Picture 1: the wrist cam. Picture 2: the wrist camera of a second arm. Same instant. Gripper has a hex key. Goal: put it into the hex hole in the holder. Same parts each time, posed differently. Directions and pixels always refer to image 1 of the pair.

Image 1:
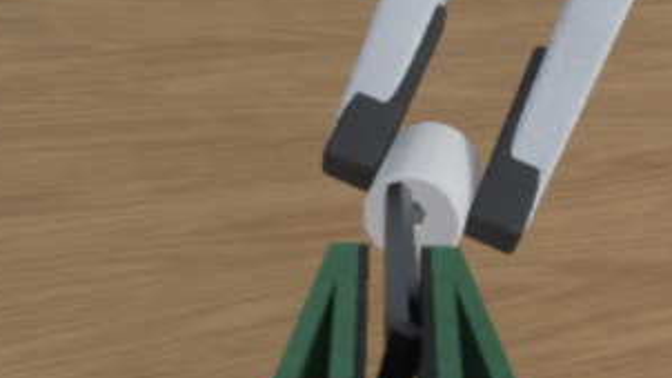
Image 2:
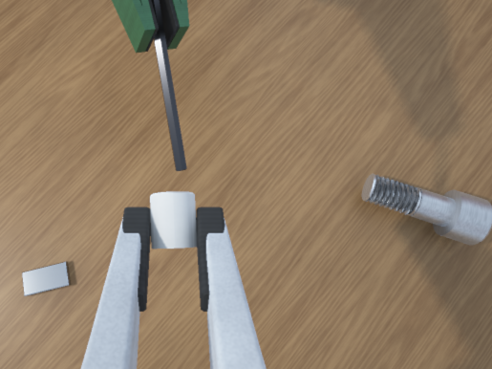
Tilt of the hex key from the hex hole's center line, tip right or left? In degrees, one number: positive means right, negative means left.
-7

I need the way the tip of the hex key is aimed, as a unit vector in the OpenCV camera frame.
[0.03, -0.04, 1.00]

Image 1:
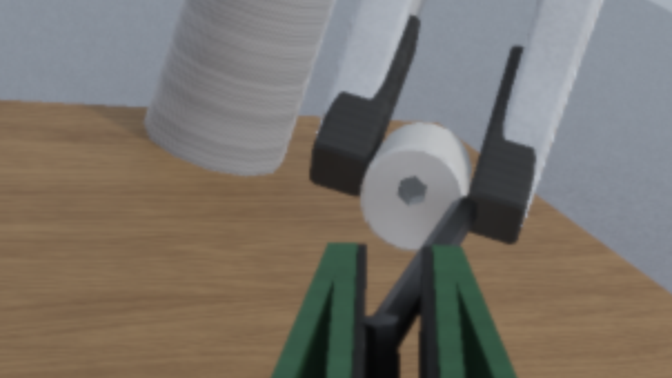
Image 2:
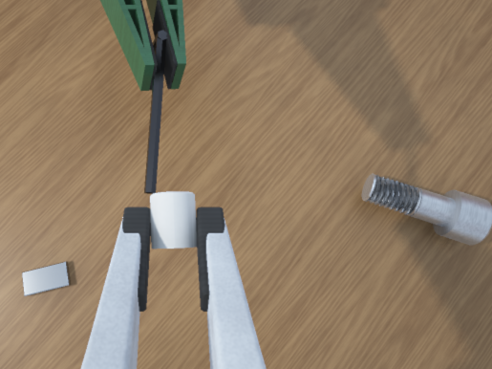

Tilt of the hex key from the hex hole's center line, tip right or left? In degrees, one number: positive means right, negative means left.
5

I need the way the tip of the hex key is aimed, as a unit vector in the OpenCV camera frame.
[0.23, 0.00, 0.97]

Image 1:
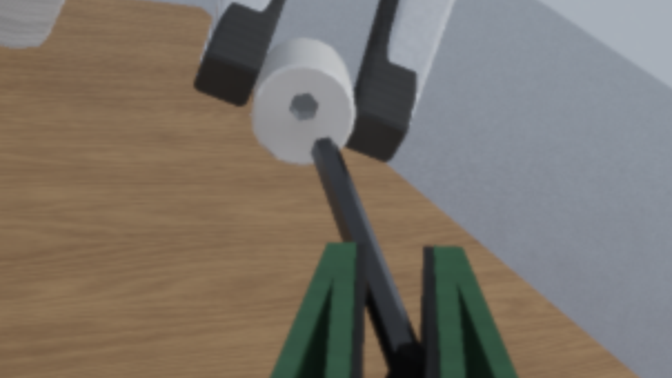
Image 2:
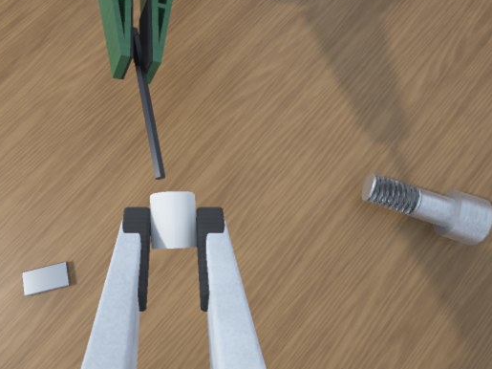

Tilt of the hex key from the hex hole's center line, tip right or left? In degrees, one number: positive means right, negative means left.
-7

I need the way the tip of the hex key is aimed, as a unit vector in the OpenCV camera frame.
[-0.17, -0.20, 0.97]
